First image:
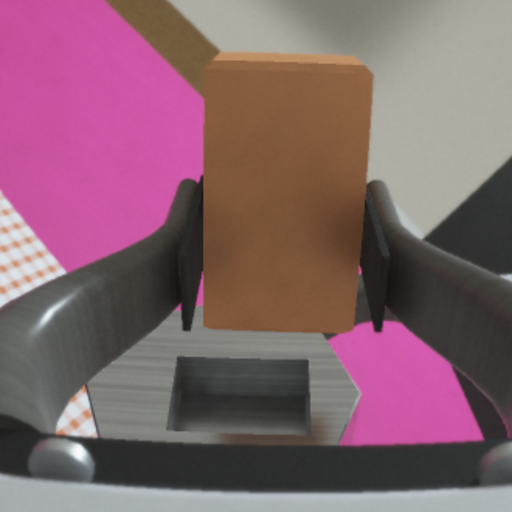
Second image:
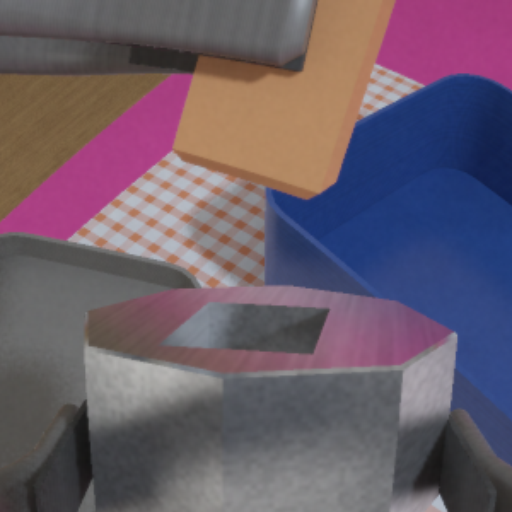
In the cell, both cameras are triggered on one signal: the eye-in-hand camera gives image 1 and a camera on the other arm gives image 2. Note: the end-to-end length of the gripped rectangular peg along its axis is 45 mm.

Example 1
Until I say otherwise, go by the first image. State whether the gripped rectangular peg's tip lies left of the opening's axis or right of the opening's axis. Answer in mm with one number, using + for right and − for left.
+6.8
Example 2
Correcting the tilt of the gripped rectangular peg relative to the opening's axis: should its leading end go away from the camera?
yes
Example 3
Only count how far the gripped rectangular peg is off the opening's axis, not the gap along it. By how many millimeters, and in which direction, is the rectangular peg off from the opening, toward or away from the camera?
1.7 mm away from the camera
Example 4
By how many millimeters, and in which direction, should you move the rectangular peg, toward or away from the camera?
1.7 mm toward the camera
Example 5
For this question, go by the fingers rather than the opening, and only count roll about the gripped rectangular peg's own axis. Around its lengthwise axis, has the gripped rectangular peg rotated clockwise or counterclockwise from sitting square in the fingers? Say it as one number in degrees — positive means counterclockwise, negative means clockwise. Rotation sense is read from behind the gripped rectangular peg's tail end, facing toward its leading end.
+0.4
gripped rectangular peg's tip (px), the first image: [278, 311]
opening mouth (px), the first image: [240, 394]
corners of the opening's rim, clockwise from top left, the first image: [177, 356], [308, 359], [311, 434], [165, 430]
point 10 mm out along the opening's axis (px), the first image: [239, 360]
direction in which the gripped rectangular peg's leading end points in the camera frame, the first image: [-0.02, 0.95, 0.31]
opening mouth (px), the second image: [253, 324]
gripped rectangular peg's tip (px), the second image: [261, 175]
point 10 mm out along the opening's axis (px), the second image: [254, 253]
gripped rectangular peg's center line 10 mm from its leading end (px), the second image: [284, 100]
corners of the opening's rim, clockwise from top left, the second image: [158, 345], [208, 301], [330, 308], [313, 354]
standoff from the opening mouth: 21.1 mm
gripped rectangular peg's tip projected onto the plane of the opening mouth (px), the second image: [258, 336]
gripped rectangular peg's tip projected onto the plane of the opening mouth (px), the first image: [275, 387]
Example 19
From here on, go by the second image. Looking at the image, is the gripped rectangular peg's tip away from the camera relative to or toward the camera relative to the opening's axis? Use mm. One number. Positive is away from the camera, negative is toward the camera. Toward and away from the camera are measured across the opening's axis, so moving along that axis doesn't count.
-7.0
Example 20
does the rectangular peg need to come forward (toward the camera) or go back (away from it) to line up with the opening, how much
back, 7.0 mm
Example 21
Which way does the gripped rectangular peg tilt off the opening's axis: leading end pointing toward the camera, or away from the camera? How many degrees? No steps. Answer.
away, 3.8°
